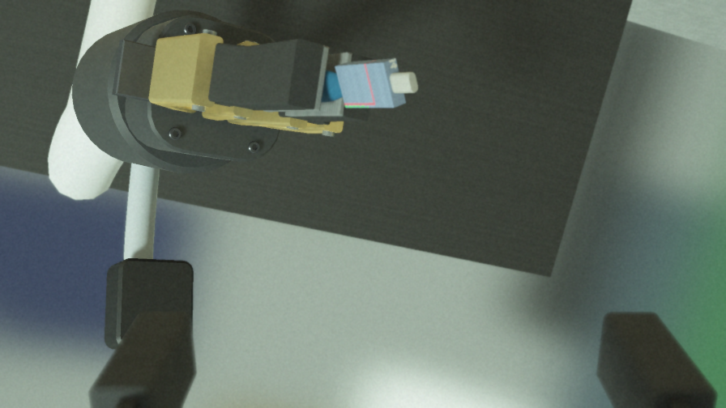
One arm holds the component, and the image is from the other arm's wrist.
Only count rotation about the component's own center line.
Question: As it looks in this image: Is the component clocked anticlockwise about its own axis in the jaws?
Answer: Yes
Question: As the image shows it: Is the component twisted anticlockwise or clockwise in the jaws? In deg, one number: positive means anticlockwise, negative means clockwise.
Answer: 28
